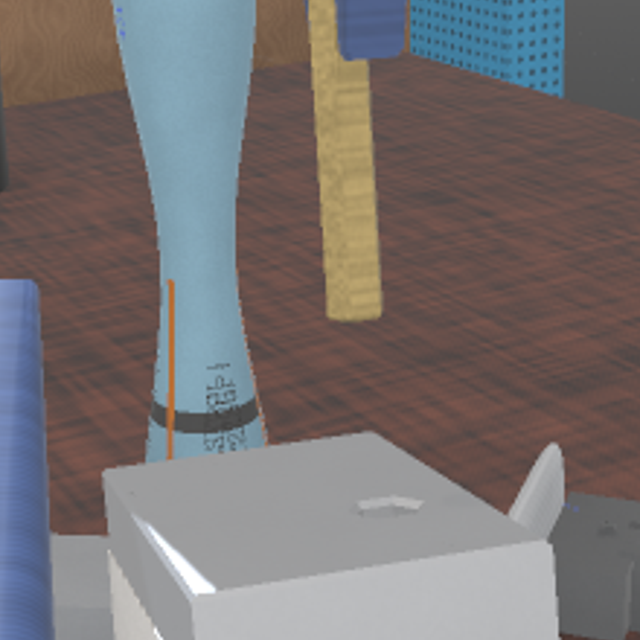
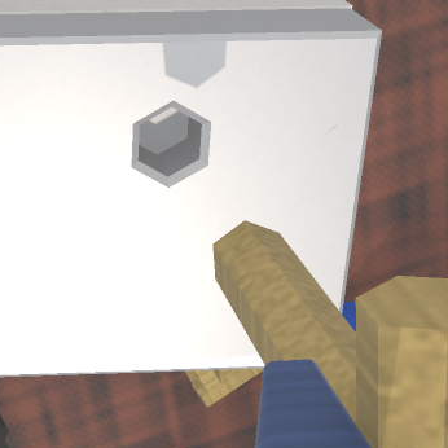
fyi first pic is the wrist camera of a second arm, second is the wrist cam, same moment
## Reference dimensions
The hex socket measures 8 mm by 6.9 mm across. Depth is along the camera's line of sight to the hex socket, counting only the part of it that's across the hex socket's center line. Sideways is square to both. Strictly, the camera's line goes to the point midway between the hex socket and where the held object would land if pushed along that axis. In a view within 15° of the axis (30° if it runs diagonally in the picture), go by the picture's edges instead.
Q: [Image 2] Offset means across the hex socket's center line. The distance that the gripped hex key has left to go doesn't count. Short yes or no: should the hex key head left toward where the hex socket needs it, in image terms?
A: Yes

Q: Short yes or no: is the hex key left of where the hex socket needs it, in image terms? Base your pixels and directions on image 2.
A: No

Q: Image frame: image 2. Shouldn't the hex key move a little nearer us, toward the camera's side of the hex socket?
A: Yes

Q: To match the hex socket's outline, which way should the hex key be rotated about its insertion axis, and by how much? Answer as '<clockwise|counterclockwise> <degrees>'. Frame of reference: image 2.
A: clockwise 8

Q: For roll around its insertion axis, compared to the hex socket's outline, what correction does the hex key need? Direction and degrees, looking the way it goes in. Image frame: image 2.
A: Clockwise 8°

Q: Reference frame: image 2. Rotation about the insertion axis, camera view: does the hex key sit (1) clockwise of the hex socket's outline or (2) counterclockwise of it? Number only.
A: 2

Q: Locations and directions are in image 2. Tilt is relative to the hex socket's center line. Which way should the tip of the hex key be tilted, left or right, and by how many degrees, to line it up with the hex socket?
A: Right, 2 degrees

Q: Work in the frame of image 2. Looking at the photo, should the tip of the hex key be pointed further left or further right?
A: It should be pointed further right.

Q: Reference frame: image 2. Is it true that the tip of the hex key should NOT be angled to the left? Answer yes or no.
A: yes
